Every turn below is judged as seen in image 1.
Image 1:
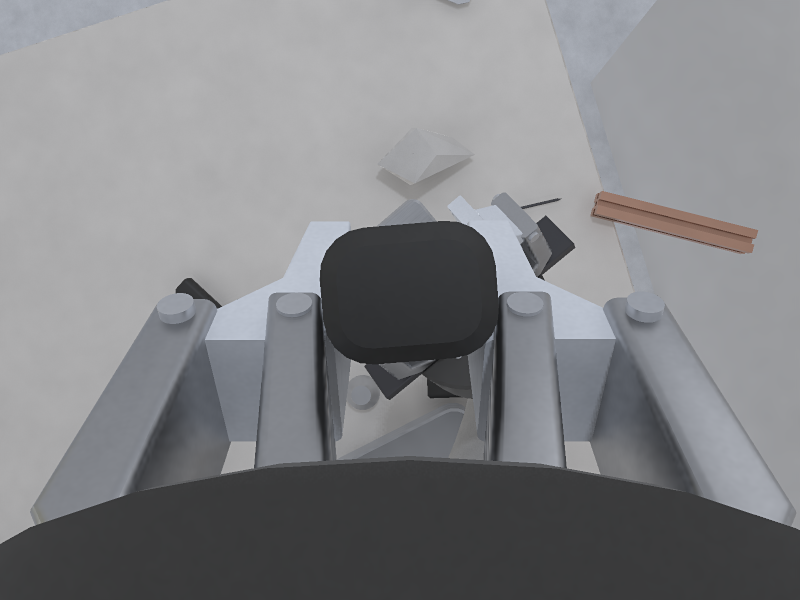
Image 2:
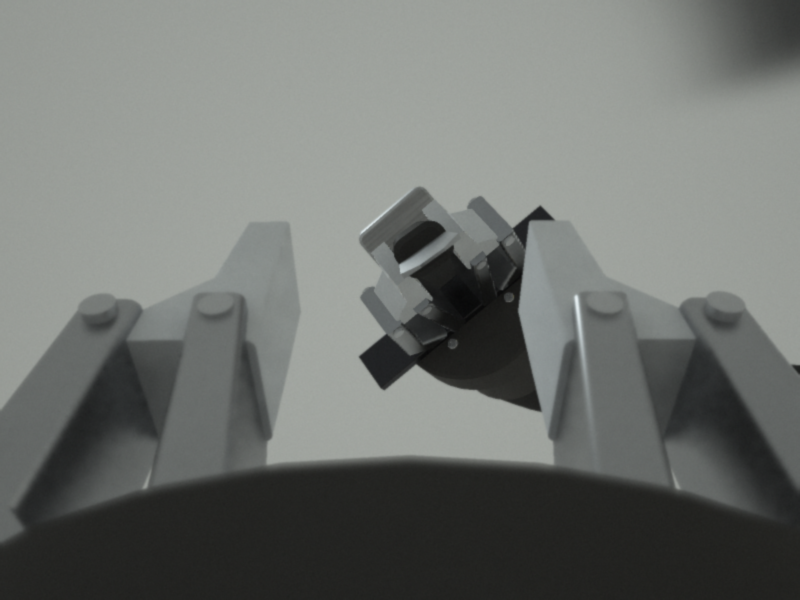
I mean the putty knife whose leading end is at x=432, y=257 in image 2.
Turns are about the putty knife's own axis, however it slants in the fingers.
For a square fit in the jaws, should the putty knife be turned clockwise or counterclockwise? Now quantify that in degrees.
Clockwise, 5 degrees

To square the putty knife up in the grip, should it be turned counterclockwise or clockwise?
Clockwise

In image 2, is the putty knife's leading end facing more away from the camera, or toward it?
Toward
